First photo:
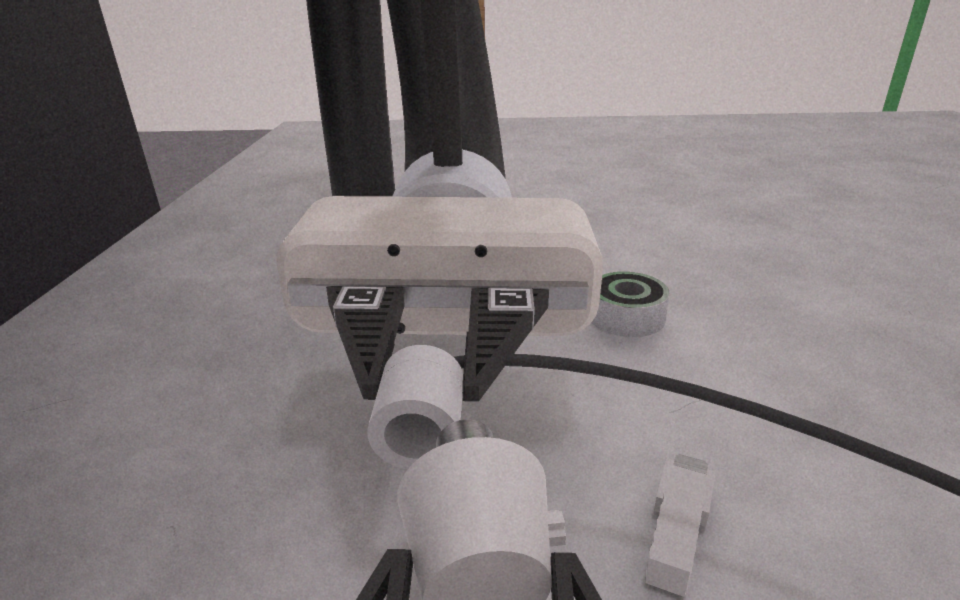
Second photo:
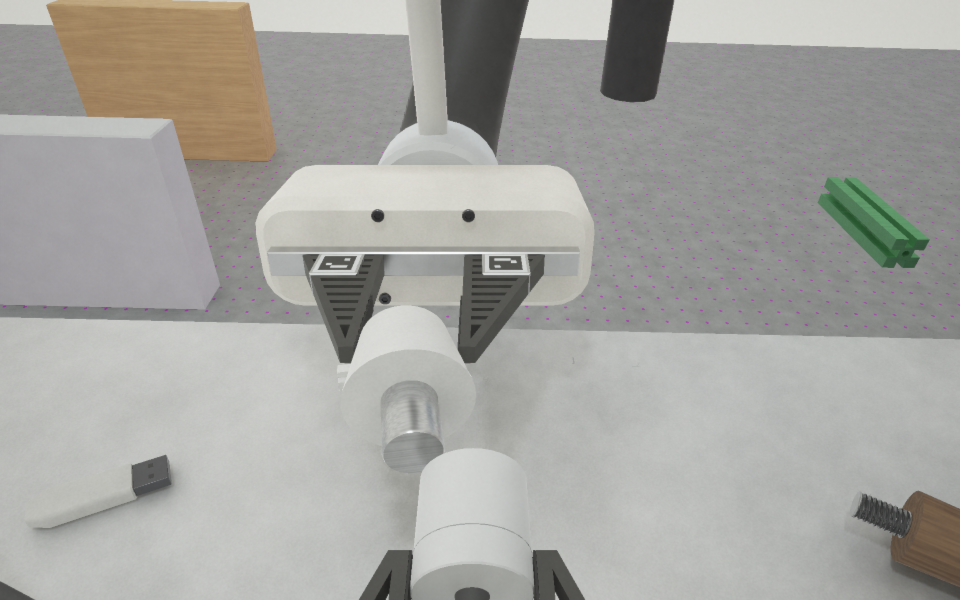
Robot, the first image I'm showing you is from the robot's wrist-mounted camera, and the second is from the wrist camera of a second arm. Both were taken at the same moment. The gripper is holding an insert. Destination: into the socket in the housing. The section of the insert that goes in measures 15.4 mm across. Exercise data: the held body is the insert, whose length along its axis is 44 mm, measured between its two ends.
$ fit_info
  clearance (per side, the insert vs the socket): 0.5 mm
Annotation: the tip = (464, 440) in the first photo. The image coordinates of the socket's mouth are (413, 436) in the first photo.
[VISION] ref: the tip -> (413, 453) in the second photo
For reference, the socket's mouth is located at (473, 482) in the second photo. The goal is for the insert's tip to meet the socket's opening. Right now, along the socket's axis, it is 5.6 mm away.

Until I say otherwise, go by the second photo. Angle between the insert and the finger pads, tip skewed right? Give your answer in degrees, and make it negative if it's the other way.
9
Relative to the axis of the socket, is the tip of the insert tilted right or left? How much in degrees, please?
right, 9°
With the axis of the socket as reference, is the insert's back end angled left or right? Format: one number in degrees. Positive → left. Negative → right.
9
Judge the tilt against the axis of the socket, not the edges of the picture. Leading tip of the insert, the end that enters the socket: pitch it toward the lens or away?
Away
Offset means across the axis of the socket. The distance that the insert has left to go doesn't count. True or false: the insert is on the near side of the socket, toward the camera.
True
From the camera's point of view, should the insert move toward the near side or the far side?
Toward the far side.
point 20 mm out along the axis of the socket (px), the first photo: (403, 491)
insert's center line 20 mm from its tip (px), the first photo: (473, 499)
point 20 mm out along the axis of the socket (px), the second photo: (474, 419)
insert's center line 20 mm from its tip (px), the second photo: (408, 396)
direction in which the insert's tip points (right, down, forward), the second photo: [0.15, 0.56, -0.81]
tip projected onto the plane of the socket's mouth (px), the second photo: (411, 472)
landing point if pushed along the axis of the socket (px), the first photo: (465, 426)
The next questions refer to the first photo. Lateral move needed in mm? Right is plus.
-14.0 mm
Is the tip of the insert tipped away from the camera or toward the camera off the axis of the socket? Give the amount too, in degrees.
toward, 1°
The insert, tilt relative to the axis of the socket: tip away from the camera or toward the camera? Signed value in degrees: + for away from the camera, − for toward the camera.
-1
